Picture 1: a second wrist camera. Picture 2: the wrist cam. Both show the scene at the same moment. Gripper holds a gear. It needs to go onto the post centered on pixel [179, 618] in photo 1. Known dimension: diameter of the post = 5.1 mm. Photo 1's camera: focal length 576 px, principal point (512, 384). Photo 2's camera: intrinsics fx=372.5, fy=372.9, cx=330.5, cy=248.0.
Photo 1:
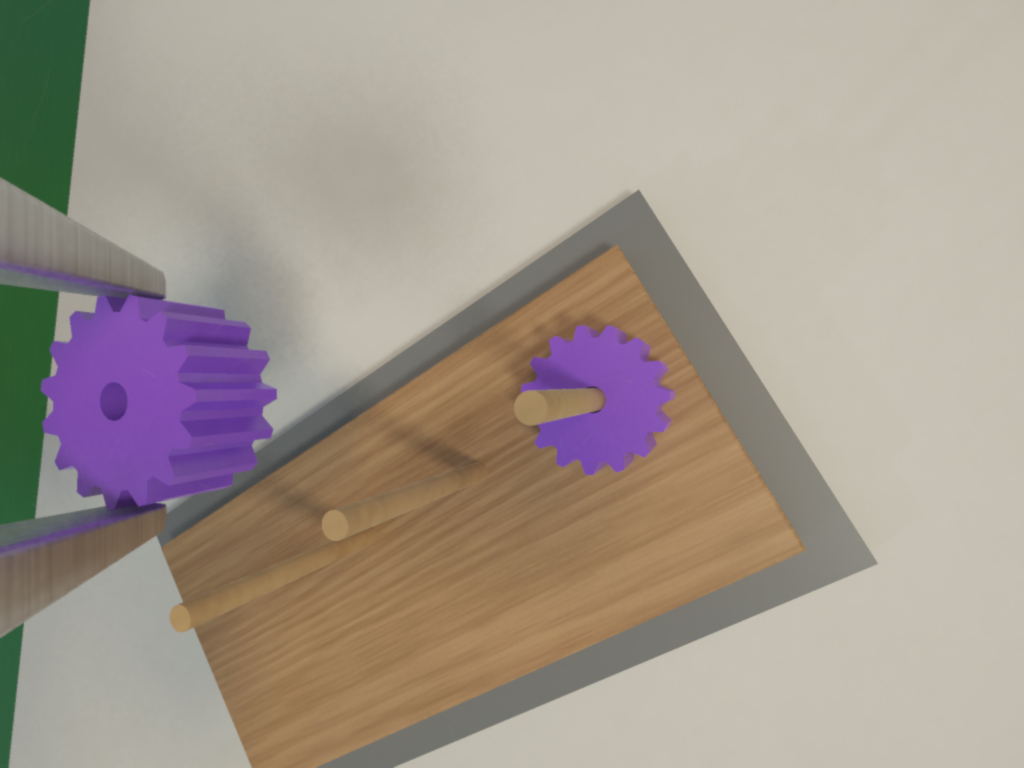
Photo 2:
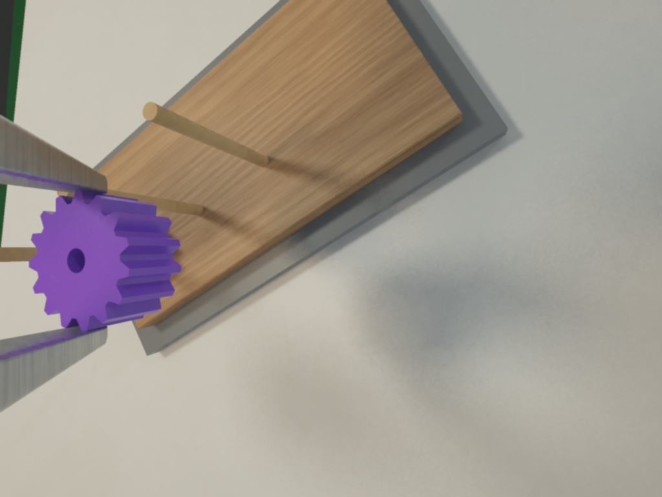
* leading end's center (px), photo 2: (133, 258)
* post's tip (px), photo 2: (149, 111)
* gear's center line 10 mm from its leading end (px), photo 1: (151, 400)
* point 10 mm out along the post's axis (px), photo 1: (127, 641)
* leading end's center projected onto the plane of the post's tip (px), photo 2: (133, 258)
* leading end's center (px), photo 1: (202, 398)
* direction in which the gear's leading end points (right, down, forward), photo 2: [0.33, 0.00, 0.94]
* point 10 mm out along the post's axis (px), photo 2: (117, 97)
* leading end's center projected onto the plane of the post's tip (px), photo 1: (203, 398)
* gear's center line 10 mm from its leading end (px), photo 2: (100, 259)
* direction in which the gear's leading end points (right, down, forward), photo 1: [0.33, 0.00, 0.94]
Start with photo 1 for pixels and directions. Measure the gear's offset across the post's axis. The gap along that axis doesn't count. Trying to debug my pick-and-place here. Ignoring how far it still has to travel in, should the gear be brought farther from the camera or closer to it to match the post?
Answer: Farther
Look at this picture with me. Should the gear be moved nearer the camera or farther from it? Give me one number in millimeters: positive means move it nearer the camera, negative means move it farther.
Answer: -15 mm
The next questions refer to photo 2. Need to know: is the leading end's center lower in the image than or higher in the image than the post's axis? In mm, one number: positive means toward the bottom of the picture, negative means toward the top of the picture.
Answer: +41
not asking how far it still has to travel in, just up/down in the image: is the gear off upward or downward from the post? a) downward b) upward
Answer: a
